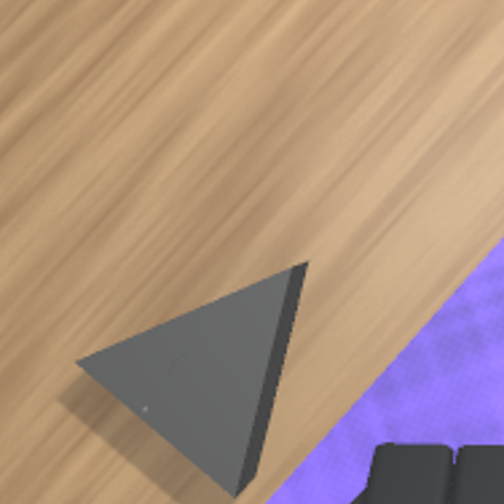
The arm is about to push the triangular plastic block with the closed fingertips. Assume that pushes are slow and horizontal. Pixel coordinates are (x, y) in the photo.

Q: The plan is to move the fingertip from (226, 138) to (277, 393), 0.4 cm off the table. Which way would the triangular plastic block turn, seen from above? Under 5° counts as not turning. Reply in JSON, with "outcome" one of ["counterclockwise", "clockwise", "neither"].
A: {"outcome": "clockwise"}
